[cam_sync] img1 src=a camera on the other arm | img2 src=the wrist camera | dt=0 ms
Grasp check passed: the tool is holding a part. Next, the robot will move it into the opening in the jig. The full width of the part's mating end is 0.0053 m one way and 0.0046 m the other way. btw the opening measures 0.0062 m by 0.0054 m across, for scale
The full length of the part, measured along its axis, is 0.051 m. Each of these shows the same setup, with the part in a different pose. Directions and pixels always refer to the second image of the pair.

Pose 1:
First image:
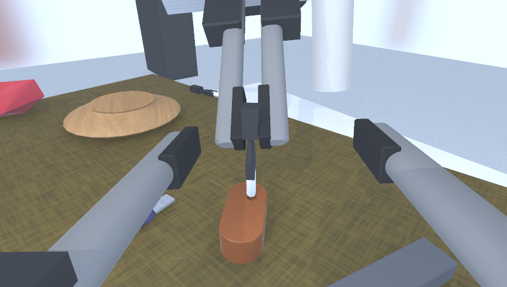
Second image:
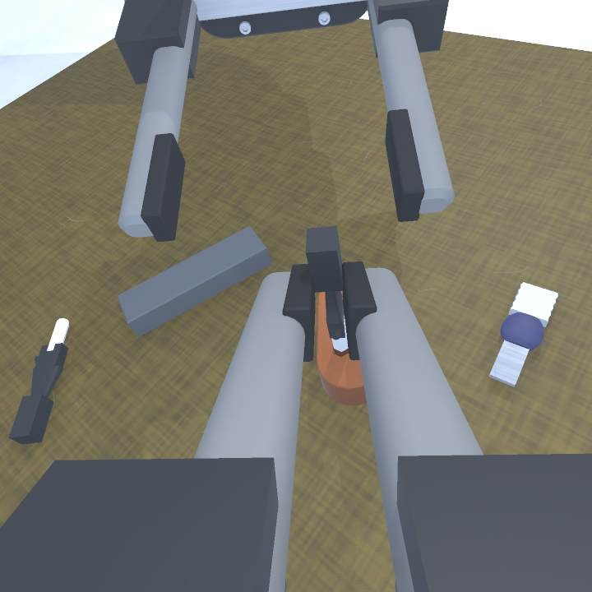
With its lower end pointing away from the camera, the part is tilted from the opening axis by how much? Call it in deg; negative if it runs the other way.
0
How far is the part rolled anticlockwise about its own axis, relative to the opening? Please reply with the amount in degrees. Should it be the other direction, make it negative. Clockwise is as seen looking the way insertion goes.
0
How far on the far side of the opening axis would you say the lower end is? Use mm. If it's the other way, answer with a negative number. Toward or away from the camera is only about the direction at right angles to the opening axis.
0.0
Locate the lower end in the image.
x=341, y=346
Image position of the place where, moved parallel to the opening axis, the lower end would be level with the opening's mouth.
x=341, y=348

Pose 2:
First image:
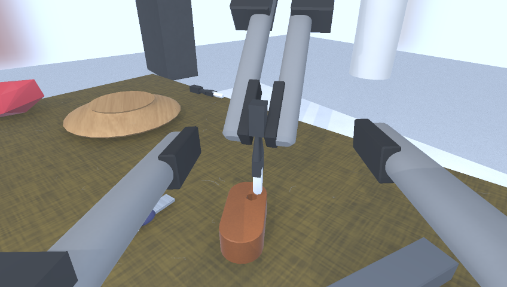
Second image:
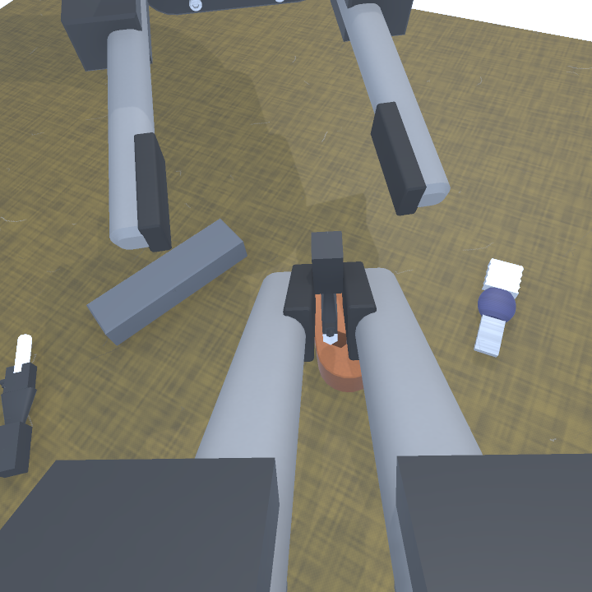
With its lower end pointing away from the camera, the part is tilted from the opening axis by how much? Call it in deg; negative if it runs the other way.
0
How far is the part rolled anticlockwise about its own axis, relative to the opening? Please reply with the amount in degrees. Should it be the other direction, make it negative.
-7
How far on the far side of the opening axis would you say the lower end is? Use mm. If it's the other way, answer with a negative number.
-1.2
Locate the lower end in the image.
x=330, y=339
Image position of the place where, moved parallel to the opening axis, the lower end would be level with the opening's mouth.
x=330, y=342

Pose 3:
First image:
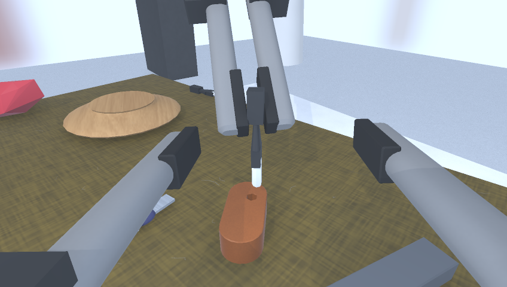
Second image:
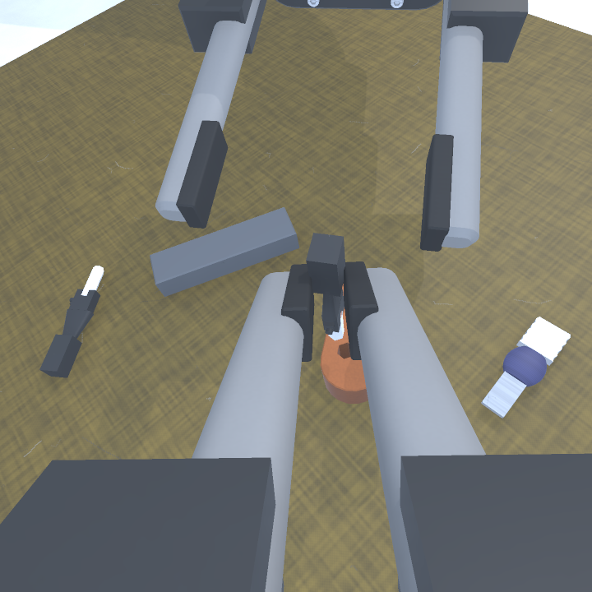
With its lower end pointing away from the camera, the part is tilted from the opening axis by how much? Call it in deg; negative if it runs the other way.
+3
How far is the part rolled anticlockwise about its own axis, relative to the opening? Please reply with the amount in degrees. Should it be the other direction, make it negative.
-1
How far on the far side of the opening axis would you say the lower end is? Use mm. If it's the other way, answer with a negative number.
+2.1
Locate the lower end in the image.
x=336, y=334
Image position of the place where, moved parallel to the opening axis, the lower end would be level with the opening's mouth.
x=338, y=345

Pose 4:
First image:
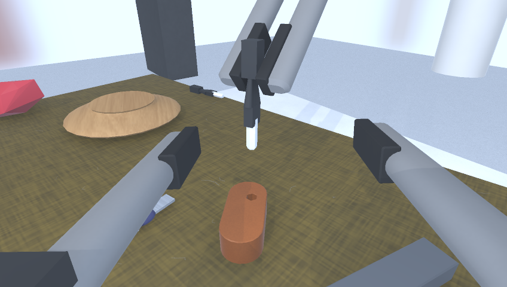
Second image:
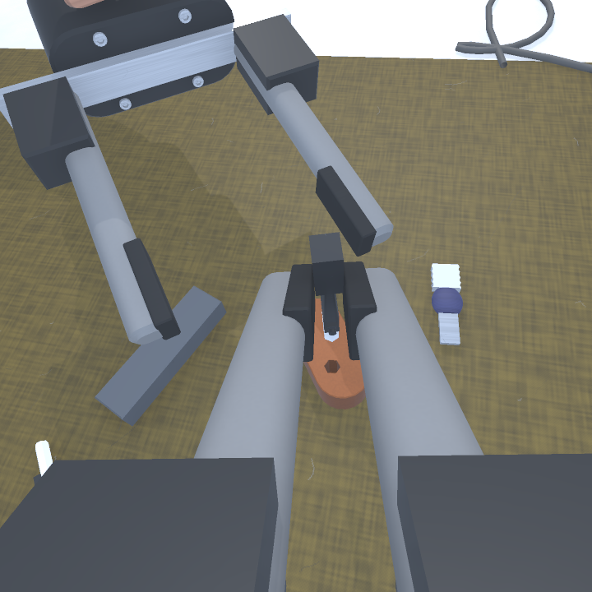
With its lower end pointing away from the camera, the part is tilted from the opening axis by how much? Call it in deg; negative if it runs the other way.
+2
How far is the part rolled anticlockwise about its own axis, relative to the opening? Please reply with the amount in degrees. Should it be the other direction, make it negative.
-19
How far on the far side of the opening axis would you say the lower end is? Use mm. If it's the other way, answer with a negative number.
-1.3
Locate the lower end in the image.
x=331, y=336
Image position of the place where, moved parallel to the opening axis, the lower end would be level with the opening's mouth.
x=333, y=369
